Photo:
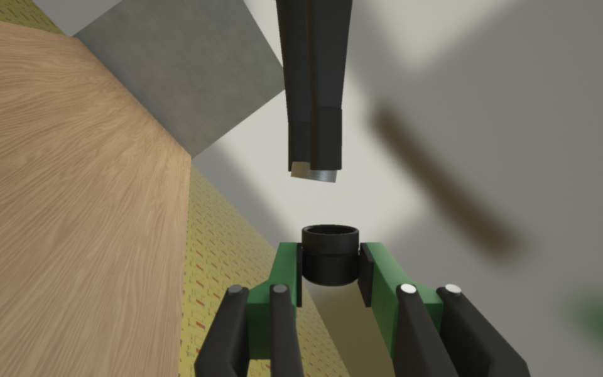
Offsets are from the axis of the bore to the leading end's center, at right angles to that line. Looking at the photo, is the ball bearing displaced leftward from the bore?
Yes
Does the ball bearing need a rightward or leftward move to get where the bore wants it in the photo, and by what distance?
Rightward, 8.7 mm
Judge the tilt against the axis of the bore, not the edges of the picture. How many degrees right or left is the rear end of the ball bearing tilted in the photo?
8° right.
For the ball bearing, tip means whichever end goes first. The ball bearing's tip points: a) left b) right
a
